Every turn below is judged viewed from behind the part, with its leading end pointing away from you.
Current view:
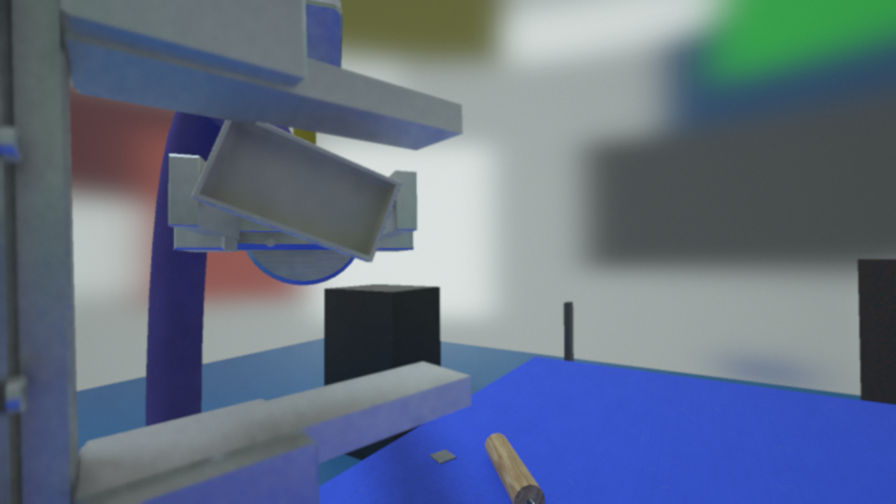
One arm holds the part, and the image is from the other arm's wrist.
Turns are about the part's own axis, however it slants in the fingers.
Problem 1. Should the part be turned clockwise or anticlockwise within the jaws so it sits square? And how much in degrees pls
21° clockwise
